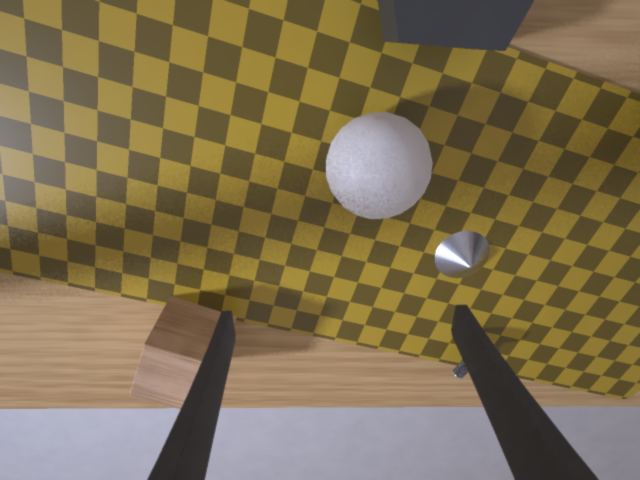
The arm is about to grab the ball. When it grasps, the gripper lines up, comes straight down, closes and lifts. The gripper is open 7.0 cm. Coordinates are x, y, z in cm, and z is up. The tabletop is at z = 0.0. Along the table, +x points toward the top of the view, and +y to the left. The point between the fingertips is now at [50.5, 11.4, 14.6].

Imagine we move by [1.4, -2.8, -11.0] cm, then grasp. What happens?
It's held firmly, and lifts cleanly.

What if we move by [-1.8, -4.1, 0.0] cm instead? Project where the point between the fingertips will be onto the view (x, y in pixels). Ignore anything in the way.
[462, 360]

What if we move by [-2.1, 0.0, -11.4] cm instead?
[327, 224]
